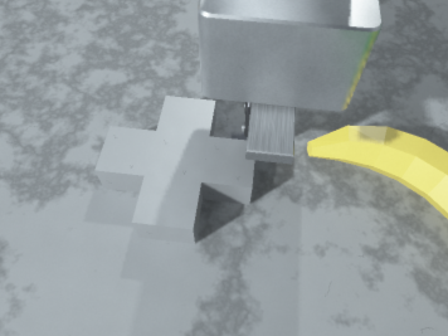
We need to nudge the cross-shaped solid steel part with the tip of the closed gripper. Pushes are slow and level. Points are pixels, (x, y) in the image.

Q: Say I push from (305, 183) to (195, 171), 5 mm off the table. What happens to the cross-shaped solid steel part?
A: It slides along with almost no turn.
